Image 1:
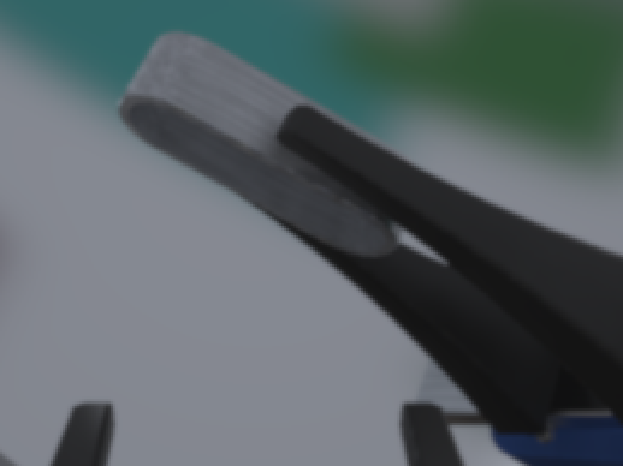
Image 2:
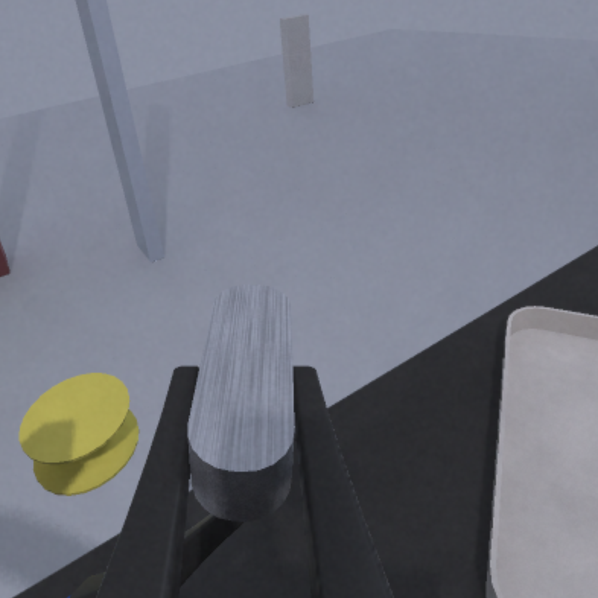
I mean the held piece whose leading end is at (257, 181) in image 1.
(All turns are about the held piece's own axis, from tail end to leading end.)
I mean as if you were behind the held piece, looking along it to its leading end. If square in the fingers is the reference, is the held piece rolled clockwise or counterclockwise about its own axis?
Clockwise
